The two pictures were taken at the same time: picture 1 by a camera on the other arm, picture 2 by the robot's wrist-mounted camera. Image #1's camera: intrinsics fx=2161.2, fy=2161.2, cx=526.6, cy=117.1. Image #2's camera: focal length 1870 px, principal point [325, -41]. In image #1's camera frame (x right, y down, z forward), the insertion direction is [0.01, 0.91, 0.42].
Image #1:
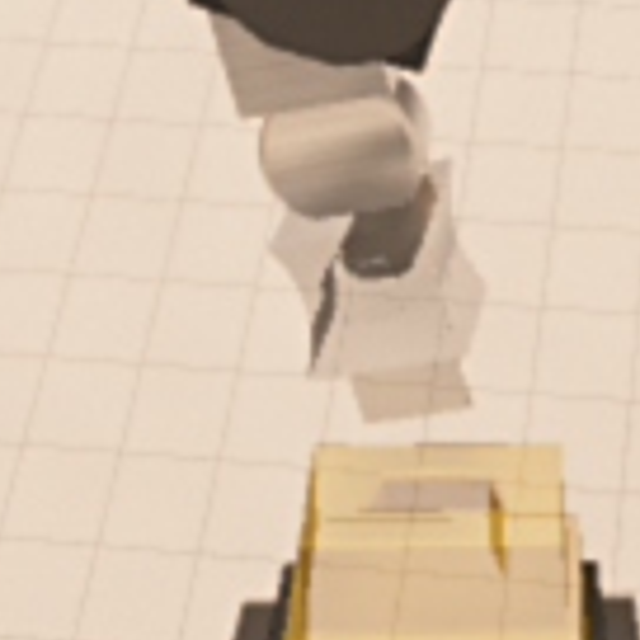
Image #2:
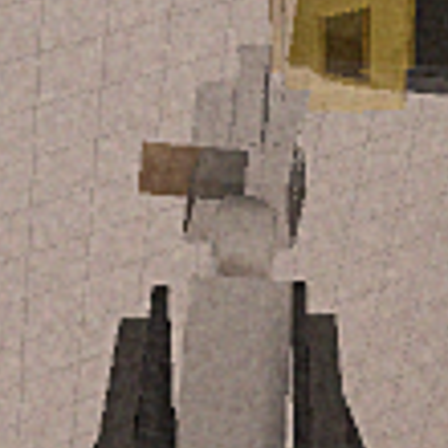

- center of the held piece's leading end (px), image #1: [421, 406]
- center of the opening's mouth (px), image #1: [434, 489]
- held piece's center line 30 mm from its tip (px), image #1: [328, 80]
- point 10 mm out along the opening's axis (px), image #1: [431, 382]
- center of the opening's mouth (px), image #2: [345, 47]
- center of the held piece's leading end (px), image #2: [252, 65]
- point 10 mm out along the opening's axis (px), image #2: [348, 109]
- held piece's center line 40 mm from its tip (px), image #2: [231, 397]
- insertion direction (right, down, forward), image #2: [-0.03, -0.63, 0.77]
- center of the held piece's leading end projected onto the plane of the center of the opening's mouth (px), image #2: [252, 58]
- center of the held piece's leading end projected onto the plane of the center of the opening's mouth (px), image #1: [422, 417]

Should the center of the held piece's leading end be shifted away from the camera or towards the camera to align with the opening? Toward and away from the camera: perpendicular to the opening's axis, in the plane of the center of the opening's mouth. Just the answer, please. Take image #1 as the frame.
towards

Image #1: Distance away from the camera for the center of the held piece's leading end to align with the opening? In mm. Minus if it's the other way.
-10

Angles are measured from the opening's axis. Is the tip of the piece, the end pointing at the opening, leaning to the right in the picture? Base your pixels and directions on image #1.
Yes

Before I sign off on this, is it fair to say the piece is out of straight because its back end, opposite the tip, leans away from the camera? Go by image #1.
Yes

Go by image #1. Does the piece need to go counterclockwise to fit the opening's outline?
Yes

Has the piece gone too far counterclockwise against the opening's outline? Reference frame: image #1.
No

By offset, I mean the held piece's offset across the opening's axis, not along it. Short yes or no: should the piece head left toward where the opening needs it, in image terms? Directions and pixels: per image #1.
No

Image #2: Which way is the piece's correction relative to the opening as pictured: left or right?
Right

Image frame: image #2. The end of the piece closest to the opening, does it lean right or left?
It leans right.

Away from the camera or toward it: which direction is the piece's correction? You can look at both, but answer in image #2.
Toward the camera.

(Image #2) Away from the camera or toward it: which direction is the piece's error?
Away from the camera.
